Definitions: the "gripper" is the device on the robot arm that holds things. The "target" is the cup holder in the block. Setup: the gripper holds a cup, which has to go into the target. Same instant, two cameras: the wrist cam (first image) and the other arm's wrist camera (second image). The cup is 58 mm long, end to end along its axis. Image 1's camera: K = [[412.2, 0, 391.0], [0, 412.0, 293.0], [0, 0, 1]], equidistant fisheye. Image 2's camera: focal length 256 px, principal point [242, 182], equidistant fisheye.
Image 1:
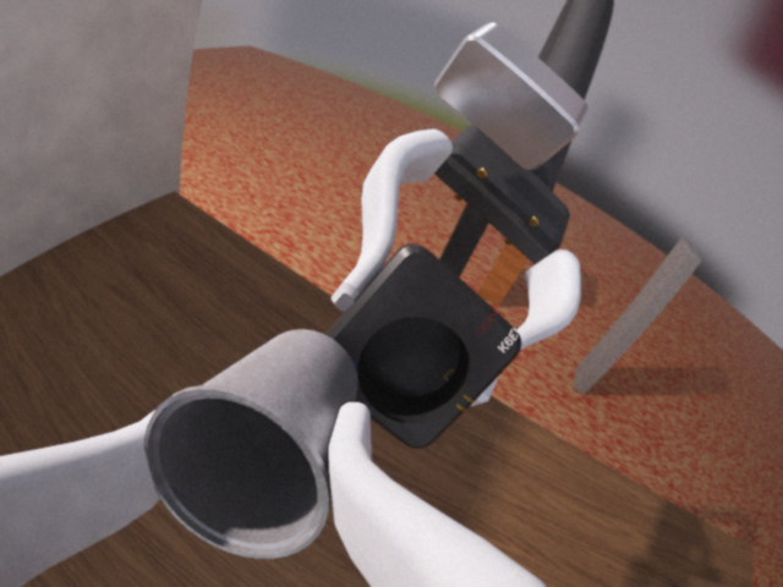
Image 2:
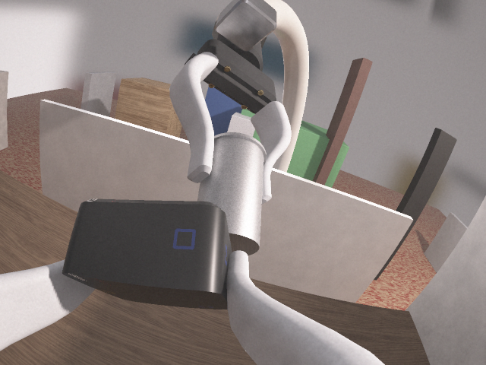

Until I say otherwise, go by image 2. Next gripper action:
Swing the cup's tail end 3° left, pivoting on its tip. Shift the cup 28.8 mm left and 17.8 mm closer to the camera. Then push it straight in.
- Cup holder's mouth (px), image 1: [414, 372]
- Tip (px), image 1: [306, 380]
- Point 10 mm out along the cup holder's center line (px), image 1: [416, 383]
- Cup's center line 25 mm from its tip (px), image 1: [280, 413]
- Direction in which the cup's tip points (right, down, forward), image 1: [0.06, -0.14, 0.99]
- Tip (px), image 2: [225, 246]
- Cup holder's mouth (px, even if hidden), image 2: [161, 235]
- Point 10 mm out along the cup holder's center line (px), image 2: [164, 213]
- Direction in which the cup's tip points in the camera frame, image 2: [-0.06, 0.81, -0.58]
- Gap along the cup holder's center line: 4.3 mm
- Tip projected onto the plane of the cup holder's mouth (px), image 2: [225, 254]
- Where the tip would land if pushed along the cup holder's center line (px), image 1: [308, 376]
